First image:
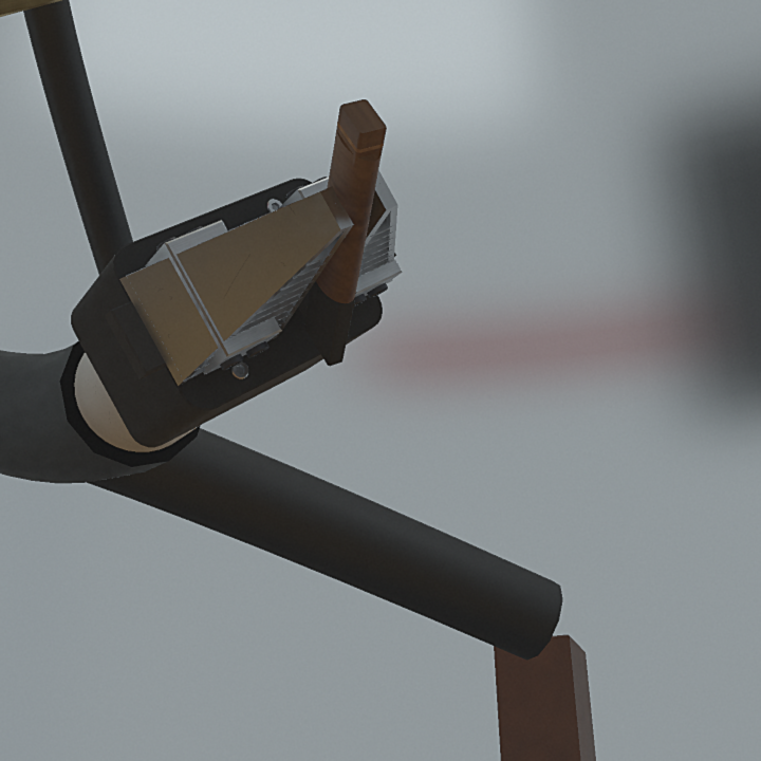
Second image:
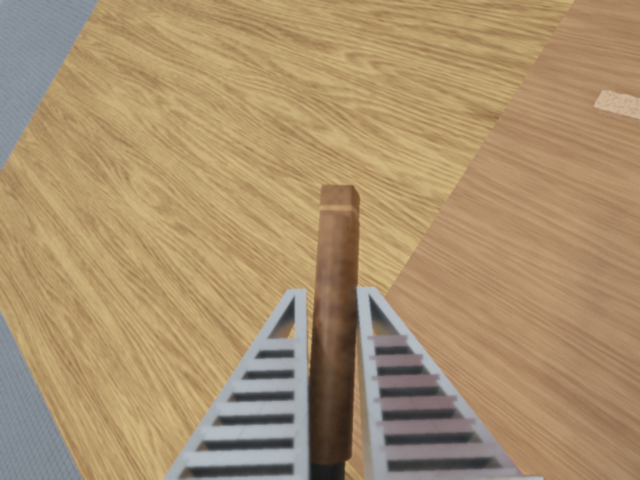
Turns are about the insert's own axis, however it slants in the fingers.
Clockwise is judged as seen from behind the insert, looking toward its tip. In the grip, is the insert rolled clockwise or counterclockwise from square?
counterclockwise
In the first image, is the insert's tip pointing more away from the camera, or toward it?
toward
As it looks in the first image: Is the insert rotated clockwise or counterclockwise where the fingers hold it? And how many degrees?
clockwise, 12°
